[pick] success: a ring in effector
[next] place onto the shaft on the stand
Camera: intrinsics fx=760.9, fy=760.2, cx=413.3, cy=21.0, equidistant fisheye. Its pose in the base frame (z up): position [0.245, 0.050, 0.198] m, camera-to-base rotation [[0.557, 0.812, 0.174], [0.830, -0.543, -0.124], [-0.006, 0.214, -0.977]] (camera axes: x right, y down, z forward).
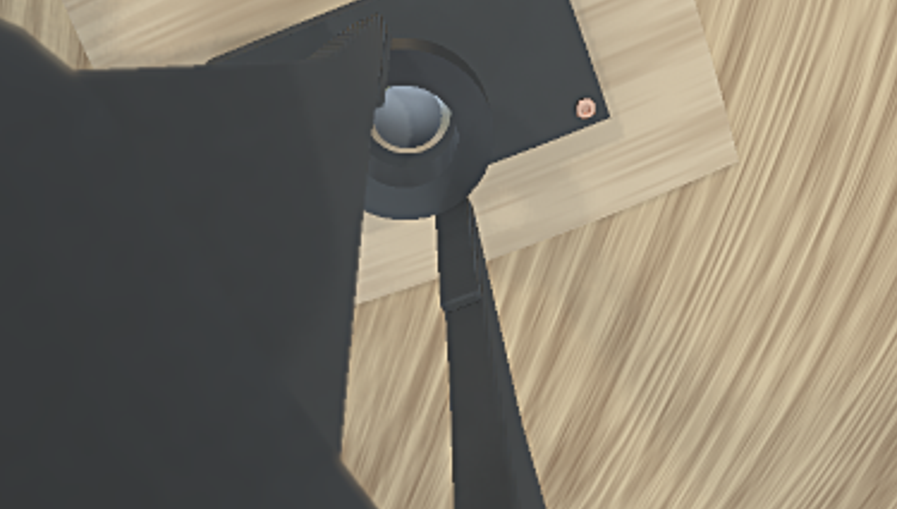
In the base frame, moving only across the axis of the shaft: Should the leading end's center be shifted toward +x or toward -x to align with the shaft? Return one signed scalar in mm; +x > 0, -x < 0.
1.7
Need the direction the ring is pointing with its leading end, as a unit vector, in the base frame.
[0.05, -0.01, -1.00]
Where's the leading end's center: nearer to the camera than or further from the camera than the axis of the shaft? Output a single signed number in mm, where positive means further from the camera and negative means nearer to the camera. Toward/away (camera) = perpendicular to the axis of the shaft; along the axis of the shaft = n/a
-1.8
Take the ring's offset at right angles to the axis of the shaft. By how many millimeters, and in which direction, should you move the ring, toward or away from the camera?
1.8 mm away from the camera
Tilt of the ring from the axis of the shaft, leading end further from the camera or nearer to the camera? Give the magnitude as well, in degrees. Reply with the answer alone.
3° further
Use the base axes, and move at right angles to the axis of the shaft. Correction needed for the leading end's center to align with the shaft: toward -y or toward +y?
-y
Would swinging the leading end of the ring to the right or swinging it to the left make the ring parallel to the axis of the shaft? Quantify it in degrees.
1° left
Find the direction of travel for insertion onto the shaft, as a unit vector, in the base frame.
[0.00, 0.00, -1.00]
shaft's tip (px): [407, 116]
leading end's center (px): [405, 120]
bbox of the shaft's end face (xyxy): [372, 83, 441, 148]
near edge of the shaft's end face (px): [408, 83]
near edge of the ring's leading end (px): [409, 37]
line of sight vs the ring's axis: 17°
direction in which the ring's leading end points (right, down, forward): [0.02, -0.17, 0.99]
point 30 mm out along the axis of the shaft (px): [404, 169]
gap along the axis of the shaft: 7.7 mm
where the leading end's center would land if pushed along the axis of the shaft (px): [406, 108]
